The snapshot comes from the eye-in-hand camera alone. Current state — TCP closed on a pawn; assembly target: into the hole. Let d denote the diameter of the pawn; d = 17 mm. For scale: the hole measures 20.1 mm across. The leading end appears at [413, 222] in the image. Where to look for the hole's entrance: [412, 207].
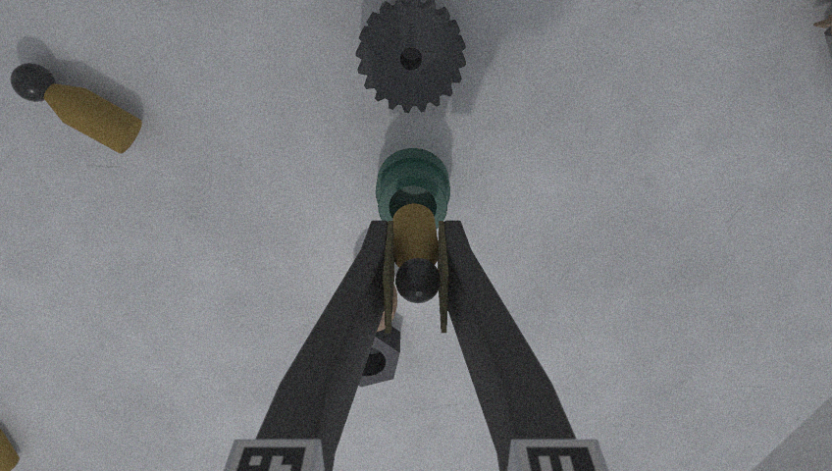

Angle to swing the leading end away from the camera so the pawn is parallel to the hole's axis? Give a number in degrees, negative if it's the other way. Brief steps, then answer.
If it were straight, the pawn would be seen about 28° from end-on
It's seen about 29° from end-on
Its rear end leans 29 - 28 = 1° further from the camera, so its leading end points nearer to the camera
Answer: 1
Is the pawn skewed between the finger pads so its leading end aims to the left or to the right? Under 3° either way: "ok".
ok
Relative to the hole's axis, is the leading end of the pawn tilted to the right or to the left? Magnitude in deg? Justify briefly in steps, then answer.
Leading end at [413, 222]
30 mm back along its center line: [416, 262]
If it were straight, that would be at [413, 262]
The difference has a component of 3.4 px to the right
At about 2.83 px/mm, that's 3.4 / 2.83 = 1.2 mm
Its rear end leans asin(1.2 / 30) = 2° that way, so its leading end points to the left
Answer: 2° left
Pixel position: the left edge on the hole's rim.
[388, 207]
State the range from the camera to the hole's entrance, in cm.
22.9 cm
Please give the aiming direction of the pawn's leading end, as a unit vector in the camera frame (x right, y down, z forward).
[-0.04, -0.50, 0.86]
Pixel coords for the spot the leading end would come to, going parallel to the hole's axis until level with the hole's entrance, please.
[413, 208]
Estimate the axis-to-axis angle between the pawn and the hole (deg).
2
